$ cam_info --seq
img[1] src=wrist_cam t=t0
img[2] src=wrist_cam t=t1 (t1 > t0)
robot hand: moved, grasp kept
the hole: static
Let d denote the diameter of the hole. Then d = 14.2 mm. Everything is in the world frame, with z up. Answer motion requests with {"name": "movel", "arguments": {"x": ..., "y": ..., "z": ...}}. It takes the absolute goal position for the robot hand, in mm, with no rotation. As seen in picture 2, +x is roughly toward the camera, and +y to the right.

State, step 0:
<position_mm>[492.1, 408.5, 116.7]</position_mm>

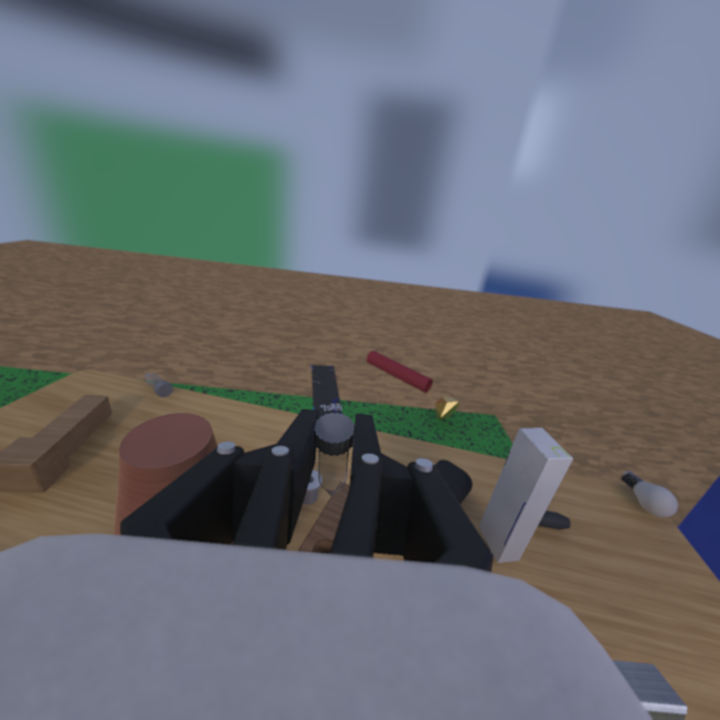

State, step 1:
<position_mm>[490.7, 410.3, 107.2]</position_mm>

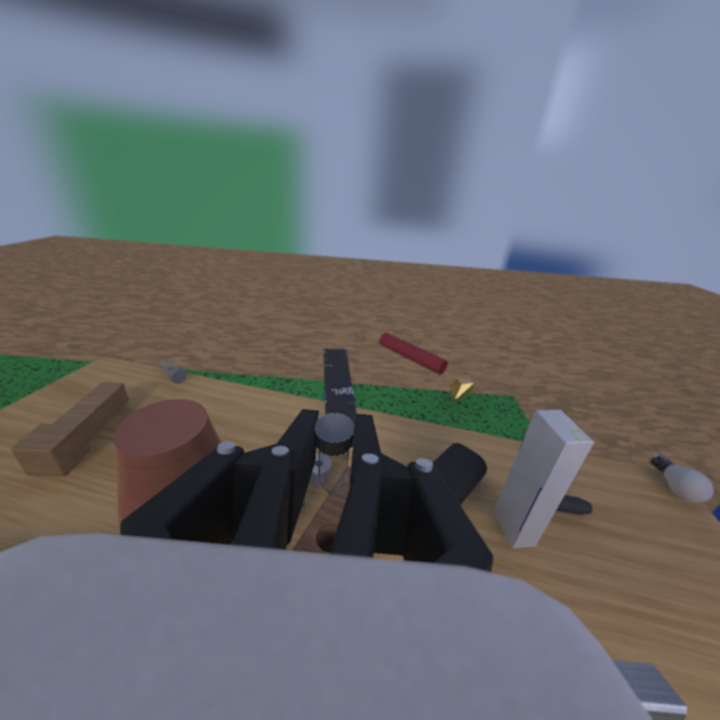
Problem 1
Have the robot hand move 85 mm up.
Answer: {"name": "movel", "arguments": {"x": 490.7, "y": 410.3, "z": 192.2}}
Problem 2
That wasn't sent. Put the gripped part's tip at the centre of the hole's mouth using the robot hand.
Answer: {"name": "movel", "arguments": {"x": 494.0, "y": 410.0, "z": 78.8}}
